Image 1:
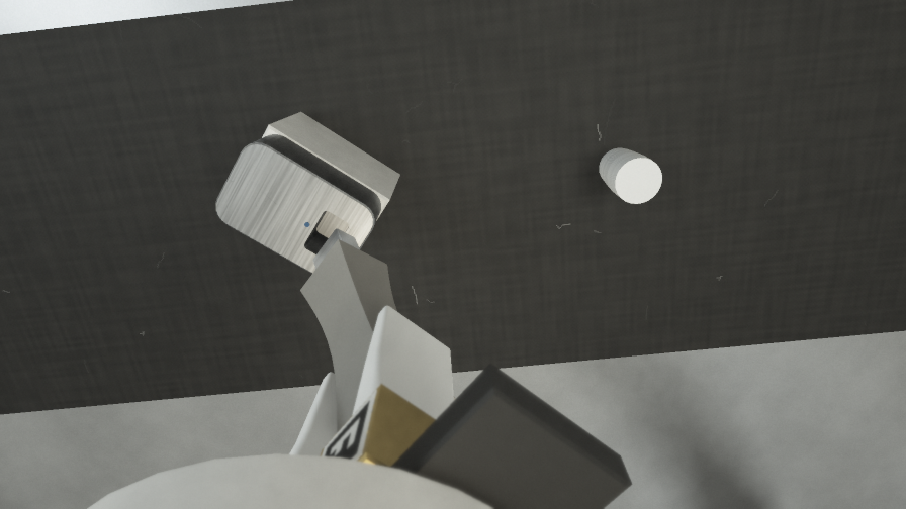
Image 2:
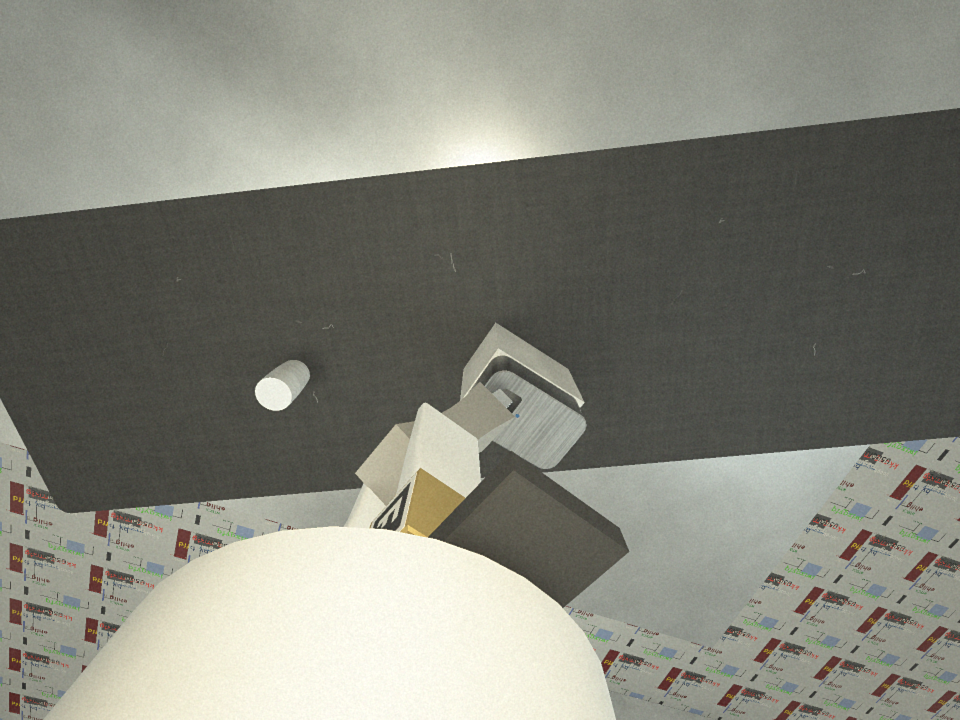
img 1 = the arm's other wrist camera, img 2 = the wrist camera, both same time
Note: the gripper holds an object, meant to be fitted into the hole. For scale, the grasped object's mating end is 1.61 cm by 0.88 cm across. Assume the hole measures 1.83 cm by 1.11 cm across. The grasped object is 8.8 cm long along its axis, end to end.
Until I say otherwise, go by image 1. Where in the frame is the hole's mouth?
(326, 235)

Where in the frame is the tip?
(333, 248)

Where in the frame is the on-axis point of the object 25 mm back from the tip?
(347, 283)

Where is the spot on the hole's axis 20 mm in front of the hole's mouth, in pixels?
(314, 253)

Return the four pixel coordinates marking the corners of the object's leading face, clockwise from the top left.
(336, 228), (354, 237), (331, 267), (313, 259)

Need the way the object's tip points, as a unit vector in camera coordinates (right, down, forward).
[-0.36, -0.50, 0.79]

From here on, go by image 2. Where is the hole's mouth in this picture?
(503, 407)

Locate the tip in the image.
(496, 406)

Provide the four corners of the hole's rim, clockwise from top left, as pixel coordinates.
(504, 387), (523, 398), (502, 426), (483, 415)

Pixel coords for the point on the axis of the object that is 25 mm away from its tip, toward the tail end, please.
(477, 419)

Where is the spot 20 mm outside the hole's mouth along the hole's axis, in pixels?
(505, 427)

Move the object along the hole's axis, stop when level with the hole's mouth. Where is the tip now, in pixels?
(495, 401)

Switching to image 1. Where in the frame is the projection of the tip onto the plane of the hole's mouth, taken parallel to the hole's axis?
(336, 243)

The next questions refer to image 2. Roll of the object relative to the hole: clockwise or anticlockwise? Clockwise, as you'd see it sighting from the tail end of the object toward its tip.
Clockwise

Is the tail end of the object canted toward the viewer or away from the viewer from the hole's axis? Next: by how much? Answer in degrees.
14 degrees toward

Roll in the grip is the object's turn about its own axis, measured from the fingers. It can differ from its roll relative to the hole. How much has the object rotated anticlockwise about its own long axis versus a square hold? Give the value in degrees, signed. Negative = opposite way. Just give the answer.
-1

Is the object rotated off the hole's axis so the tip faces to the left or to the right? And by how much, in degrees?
20 degrees right

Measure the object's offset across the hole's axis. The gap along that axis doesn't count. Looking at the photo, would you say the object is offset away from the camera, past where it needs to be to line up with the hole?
No

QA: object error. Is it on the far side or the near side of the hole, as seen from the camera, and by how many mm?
Near side, 3.6 mm

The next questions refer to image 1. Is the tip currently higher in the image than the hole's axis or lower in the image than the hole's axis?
Lower
